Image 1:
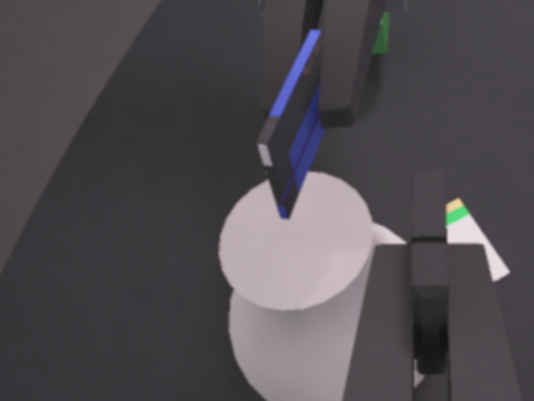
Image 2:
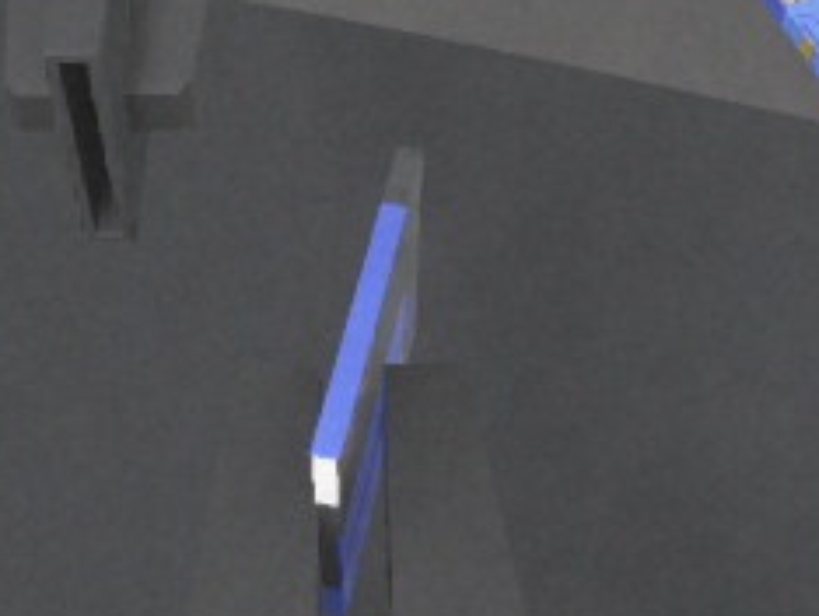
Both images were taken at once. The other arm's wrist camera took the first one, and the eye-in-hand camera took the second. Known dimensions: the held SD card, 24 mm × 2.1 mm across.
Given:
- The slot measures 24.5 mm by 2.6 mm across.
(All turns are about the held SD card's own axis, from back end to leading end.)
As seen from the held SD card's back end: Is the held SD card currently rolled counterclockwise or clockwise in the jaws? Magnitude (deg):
0.1° clockwise
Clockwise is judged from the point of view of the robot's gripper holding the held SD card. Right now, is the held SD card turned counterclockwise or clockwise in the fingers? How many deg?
0.1° clockwise
